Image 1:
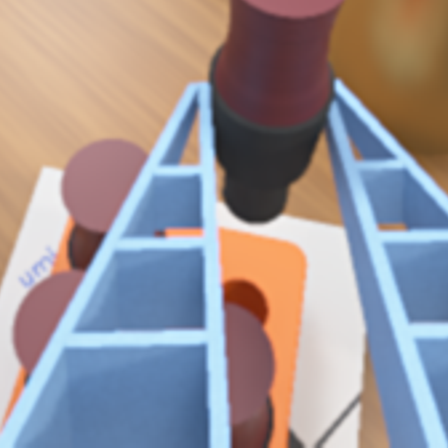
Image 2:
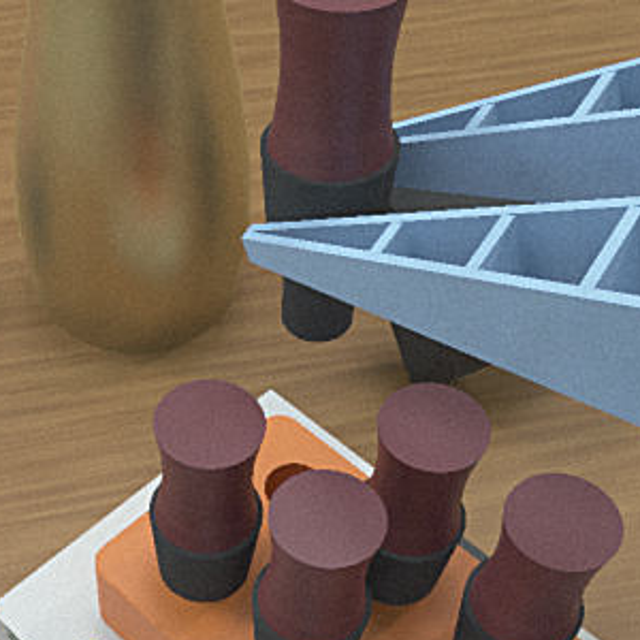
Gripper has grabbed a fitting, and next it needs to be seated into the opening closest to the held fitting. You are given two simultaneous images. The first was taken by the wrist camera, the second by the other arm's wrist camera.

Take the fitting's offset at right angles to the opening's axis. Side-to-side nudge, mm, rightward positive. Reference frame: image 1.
-1.5 mm
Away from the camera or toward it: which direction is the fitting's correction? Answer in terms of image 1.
Toward the camera.
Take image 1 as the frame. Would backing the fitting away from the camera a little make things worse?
Yes
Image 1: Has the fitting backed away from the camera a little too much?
Yes
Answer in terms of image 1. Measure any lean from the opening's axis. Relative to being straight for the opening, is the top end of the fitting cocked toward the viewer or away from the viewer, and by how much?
Away from the viewer, 4.9°
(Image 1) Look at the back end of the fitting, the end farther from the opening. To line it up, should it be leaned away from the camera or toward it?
Toward it
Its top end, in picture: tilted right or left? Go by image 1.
right
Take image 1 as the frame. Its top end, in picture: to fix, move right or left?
left
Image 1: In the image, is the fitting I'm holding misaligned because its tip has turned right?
No
